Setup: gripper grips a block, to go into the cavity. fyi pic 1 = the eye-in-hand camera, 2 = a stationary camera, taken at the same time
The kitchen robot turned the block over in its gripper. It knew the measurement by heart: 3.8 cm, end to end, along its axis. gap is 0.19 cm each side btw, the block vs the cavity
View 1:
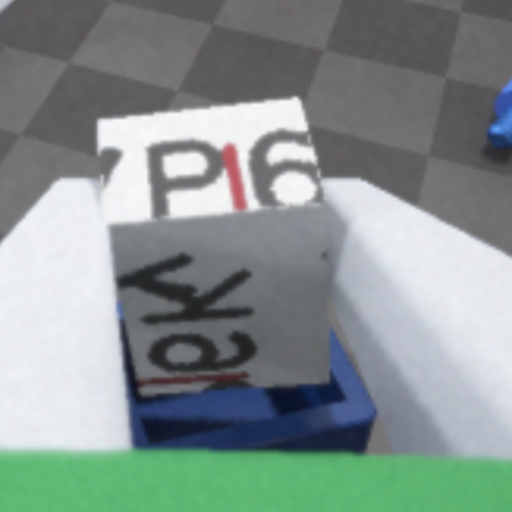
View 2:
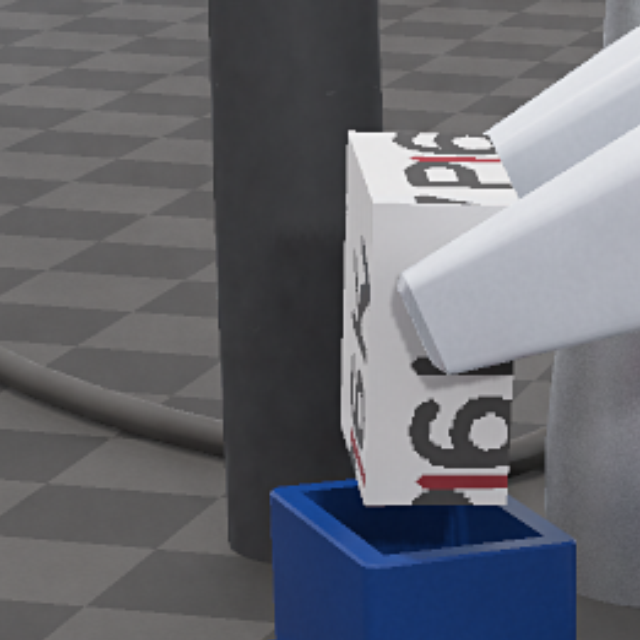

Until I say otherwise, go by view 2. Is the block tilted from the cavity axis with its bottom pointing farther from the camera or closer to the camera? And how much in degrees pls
8° farther
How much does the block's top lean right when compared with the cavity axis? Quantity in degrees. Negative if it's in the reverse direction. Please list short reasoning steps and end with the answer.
Bottom at [421, 463]
30 mm back along its center line: [430, 232]
If it were straight, that would be at [417, 223]
The difference has a component of 13.3 px right
At about 8.33 px/mm, that's 13.3 / 8.33 = 1.6 mm
Its top leans asin(1.6 / 30) = 3° that way, so its bottom points left
Answer: 3
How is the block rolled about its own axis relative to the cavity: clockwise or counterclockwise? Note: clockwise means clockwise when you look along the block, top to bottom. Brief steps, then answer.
Across its bottom, its midline runs from [352, 463] to [490, 463]
Matched to the cavity, that would run from [356, 470] to [486, 456]
So it's rolled about 14° clockwise
Answer: Clockwise
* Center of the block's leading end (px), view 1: [225, 334]
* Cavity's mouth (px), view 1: [222, 359]
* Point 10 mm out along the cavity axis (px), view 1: [226, 318]
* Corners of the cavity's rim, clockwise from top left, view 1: [107, 321], [285, 284], [347, 400], [149, 444]
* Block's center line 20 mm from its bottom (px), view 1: [215, 249]
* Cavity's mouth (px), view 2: [420, 513]
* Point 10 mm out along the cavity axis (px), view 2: [418, 436]
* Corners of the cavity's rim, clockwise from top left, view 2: [300, 491], [454, 475], [544, 536], [383, 555]
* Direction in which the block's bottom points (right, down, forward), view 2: [-0.10, 0.85, 0.51]
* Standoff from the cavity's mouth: 6.5 mm
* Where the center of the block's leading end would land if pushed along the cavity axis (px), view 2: [422, 513]
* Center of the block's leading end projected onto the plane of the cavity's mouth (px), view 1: [223, 361]
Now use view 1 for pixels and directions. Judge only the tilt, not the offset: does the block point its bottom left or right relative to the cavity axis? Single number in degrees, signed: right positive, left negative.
7
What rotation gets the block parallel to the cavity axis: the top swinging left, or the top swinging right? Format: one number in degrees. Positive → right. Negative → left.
7
